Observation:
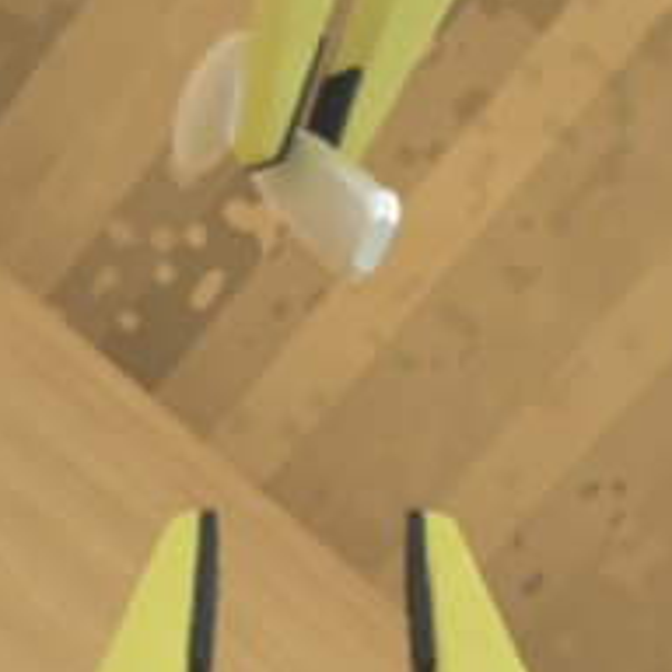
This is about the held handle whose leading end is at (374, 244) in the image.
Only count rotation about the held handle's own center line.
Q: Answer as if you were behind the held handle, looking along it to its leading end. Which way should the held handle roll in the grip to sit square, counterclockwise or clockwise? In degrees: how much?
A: 10° counterclockwise
